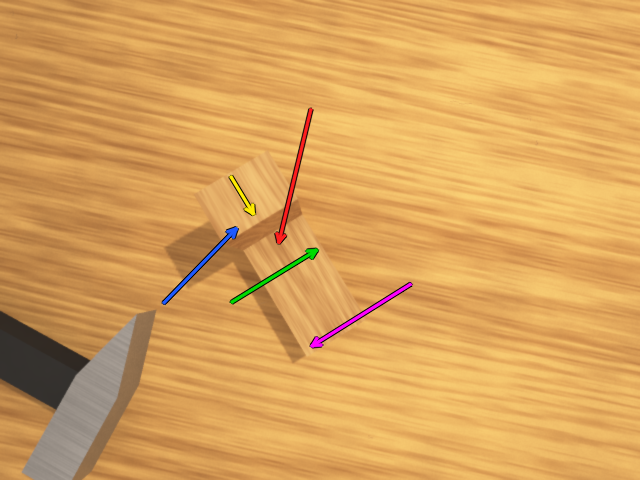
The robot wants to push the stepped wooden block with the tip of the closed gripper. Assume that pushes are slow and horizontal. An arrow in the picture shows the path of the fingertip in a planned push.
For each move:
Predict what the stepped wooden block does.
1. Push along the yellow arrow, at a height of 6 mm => It slides along with almost no turn.
